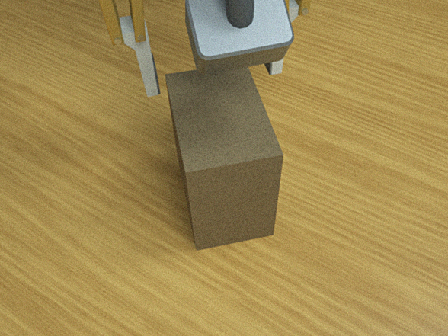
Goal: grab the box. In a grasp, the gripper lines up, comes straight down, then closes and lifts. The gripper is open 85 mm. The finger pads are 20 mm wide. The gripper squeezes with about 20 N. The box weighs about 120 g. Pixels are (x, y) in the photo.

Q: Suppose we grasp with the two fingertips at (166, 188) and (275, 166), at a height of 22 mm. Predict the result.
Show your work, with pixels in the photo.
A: Way in: clear.
The fingers overlap it by 69 mm from their tips.
Width at the pads: 58 mm
Once gripped, the pads press on it head-on.
Weight: about 120 g
Center of mass: (221, 157), 1 mm horizontally from the middle of where it's gripped
The pads can hold that.
Answer: It's held firmly, and lifts cleanly.
